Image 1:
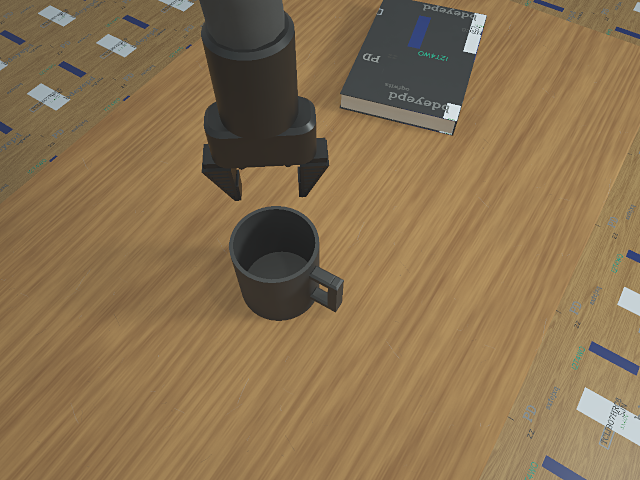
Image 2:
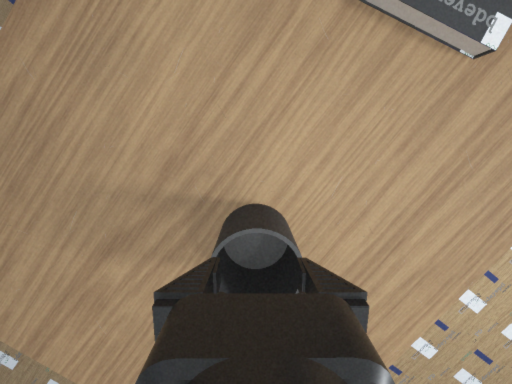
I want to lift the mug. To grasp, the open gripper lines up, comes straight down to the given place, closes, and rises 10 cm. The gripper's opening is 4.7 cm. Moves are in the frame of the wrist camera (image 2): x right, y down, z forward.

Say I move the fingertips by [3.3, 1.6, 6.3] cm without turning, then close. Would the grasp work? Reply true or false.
true

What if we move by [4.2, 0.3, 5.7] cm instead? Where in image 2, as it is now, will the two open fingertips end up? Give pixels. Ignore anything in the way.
[279, 252] and [335, 252]

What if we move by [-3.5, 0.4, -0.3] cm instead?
[163, 277] and [240, 277]

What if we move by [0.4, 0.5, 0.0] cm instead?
[227, 278] and [302, 278]

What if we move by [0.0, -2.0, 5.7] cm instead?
[230, 225] and [285, 225]

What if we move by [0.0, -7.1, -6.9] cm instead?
[192, 126] and [328, 127]

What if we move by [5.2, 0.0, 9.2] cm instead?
[286, 241] and [334, 241]

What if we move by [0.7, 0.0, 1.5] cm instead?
[234, 263] and [303, 263]

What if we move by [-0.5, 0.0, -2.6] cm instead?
[204, 285] and [294, 285]
